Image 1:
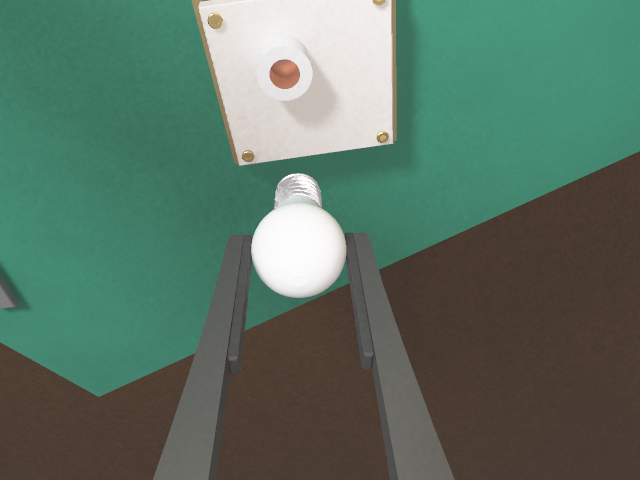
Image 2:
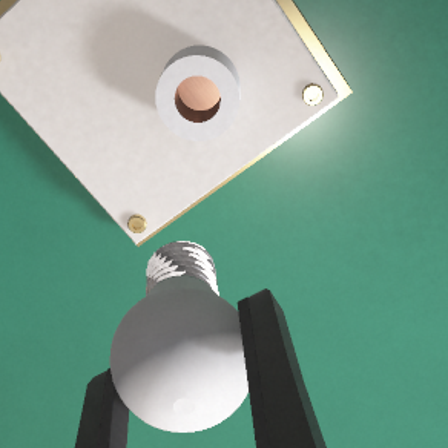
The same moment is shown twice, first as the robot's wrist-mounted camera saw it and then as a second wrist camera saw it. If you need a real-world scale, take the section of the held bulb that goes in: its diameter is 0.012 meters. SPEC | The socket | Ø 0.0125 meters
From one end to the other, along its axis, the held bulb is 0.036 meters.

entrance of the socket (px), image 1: (284, 74)
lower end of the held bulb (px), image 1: (297, 192)
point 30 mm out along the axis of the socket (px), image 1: (287, 107)
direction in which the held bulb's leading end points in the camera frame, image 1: [-0.05, -0.59, 0.81]
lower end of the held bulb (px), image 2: (181, 270)
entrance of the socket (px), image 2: (197, 99)
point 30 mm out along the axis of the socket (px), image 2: (190, 133)
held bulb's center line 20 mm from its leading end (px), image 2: (182, 338)
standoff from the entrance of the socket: 90.4 mm
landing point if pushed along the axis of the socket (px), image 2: (206, 117)
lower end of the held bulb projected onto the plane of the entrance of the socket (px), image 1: (285, 61)
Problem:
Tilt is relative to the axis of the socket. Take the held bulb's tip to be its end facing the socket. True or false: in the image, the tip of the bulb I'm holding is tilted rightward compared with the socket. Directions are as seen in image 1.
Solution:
True
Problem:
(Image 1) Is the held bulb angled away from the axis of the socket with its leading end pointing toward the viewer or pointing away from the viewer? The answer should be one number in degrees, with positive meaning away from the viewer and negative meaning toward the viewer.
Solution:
5
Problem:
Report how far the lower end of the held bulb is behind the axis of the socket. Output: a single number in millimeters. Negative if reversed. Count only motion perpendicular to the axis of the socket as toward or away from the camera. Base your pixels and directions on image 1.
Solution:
-5.4
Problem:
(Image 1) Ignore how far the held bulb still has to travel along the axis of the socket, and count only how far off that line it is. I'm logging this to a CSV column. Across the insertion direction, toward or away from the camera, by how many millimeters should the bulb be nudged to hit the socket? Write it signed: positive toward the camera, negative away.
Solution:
-5.4
